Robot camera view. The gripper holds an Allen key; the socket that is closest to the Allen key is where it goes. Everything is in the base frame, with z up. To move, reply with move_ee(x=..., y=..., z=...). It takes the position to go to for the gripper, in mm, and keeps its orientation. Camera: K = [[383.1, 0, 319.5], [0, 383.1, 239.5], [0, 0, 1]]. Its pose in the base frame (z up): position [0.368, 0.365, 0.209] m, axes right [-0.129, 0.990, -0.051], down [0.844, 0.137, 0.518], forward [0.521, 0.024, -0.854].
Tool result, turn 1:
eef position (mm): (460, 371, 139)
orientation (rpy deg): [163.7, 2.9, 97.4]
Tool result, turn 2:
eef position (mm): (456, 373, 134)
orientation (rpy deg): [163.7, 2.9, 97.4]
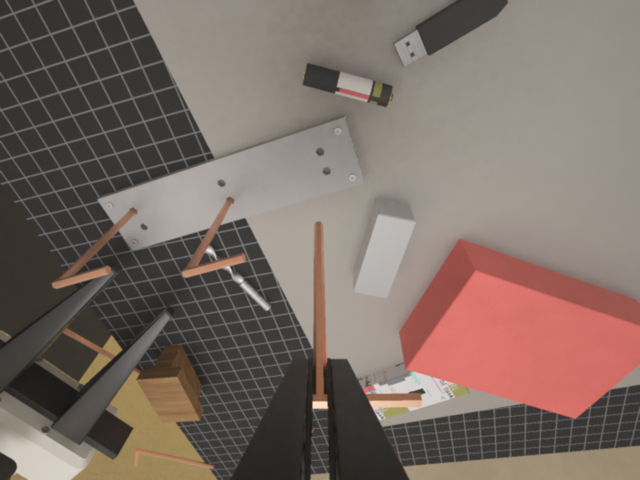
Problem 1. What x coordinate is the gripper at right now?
456 mm
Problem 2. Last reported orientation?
[163.7, 2.9, 97.4]
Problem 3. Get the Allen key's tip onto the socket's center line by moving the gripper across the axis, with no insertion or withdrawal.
move_ee(x=457, y=374, z=134)
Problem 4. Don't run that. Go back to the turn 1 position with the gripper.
move_ee(x=460, y=371, z=139)
